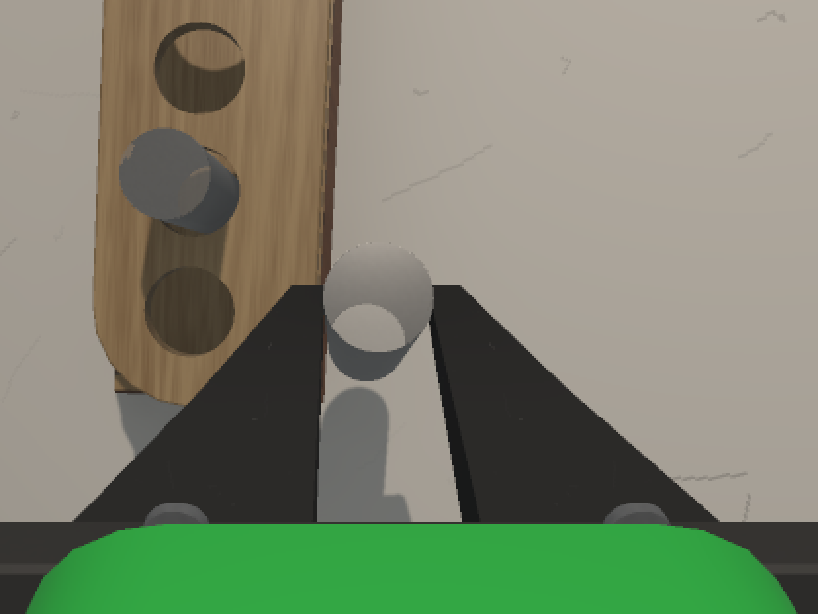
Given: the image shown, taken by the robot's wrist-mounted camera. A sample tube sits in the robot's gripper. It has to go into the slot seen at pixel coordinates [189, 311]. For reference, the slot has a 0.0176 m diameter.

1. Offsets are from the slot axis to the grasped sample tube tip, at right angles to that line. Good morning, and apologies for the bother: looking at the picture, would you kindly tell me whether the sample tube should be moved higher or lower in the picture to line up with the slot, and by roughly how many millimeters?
Higher, by 5.8 mm

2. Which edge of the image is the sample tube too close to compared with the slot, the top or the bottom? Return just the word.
bottom

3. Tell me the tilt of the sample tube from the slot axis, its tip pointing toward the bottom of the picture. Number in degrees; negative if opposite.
10.6

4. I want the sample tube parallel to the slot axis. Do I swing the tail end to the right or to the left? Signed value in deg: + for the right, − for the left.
-0.2

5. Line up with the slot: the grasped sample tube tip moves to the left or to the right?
left

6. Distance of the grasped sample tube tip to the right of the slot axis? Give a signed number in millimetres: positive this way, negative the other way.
34.4

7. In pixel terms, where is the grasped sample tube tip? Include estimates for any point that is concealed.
[366, 343]

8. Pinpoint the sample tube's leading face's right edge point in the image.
[401, 343]

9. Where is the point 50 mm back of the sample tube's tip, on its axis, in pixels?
[376, 302]

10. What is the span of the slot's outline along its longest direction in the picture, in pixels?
91 px

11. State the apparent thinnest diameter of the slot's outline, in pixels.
89 px

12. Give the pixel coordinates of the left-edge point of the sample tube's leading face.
[331, 343]

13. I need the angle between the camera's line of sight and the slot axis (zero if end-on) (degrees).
9.6°

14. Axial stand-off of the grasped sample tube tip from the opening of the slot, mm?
Can't tell exactly from nearly end-on: roughly 0 to 12 mm. A look from the side would settle it.

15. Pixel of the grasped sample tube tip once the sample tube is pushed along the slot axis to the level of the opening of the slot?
[365, 341]
